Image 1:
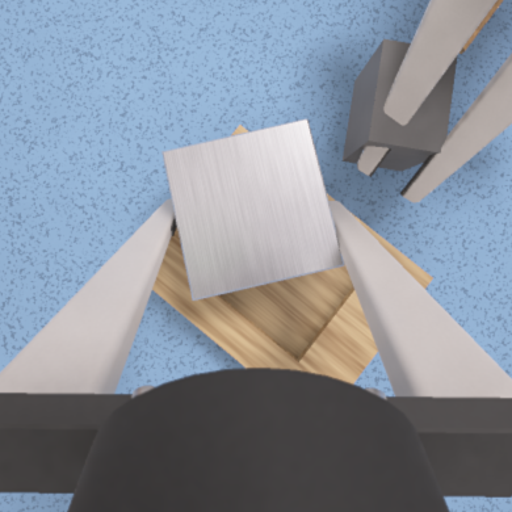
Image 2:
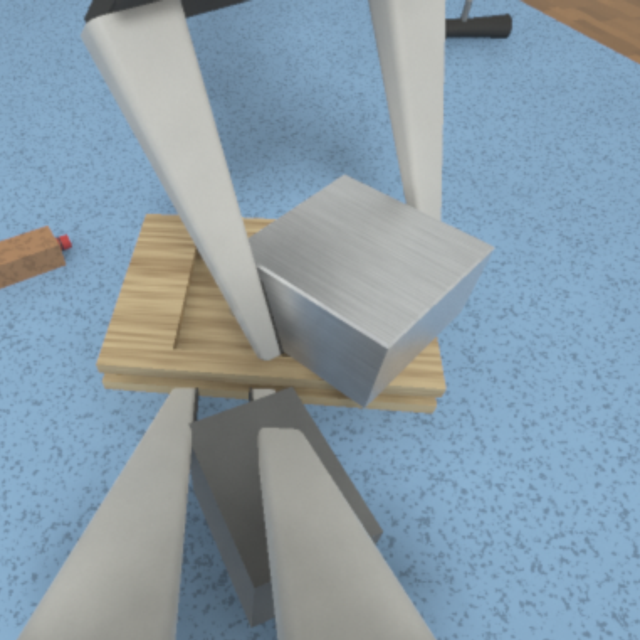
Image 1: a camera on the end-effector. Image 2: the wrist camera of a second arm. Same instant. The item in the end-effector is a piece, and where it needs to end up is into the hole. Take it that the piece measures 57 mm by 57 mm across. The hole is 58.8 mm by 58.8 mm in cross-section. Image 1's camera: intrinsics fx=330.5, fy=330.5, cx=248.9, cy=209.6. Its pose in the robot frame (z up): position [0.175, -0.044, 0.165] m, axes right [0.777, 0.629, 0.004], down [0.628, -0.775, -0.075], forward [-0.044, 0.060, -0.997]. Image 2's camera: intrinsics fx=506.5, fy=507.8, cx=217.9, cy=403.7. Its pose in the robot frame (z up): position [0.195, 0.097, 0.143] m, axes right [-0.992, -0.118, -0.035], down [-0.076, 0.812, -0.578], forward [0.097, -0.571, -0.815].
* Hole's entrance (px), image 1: (288, 268)
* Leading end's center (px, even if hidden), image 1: (252, 213)
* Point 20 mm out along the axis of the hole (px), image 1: (294, 273)
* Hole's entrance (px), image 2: (264, 294)
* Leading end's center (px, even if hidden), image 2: (344, 314)
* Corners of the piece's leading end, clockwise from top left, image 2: (232, 315), (330, 242), (457, 313), (363, 407)
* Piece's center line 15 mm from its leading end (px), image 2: (353, 281)
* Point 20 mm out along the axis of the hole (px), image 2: (267, 249)
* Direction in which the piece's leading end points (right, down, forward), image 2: [0.01, 0.57, 0.82]
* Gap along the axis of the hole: 1 mm
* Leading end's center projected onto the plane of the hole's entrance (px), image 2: (344, 316)
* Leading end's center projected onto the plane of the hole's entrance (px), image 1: (252, 213)
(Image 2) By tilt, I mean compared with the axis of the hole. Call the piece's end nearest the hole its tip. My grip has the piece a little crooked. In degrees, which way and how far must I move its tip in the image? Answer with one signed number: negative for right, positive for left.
-2°
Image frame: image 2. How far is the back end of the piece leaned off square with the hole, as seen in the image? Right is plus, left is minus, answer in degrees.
2°
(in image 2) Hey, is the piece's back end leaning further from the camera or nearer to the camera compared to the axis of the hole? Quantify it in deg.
0°
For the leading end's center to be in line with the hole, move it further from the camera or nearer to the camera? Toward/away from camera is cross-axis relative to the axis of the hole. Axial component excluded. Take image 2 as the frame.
Further
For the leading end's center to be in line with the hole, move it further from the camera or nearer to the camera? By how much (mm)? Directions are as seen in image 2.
Further, 7 mm
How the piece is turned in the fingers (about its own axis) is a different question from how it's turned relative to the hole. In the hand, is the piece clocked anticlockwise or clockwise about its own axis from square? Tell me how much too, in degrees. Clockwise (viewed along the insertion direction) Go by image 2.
Anticlockwise, 13°
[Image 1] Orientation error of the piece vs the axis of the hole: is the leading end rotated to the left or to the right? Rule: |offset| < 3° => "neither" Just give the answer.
neither
